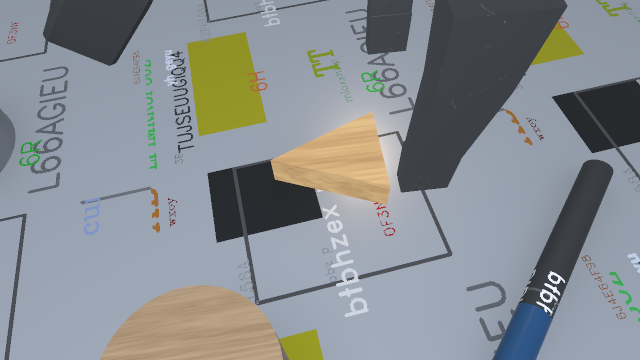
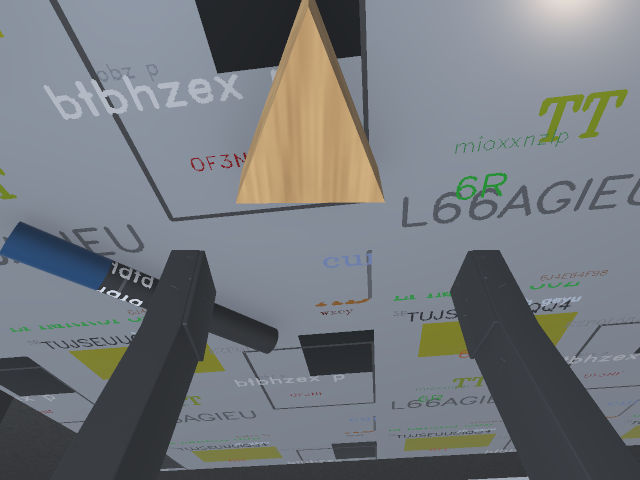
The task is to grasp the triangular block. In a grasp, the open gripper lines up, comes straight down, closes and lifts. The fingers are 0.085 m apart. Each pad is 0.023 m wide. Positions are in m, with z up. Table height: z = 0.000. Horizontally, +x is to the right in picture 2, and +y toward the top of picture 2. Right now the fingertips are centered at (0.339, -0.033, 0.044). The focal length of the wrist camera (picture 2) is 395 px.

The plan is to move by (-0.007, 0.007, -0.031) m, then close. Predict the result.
It's held firmly, and lifts cleanly.

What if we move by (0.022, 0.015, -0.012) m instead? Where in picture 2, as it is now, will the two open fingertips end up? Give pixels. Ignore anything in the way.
(274, 214) and (524, 214)

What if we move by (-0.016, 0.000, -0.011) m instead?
(169, 249) and (405, 249)

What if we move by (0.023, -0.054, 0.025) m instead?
(286, 403) and (497, 401)

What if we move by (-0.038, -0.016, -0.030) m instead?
(138, 242) and (340, 242)

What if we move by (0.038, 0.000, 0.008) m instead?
(324, 288) and (577, 287)
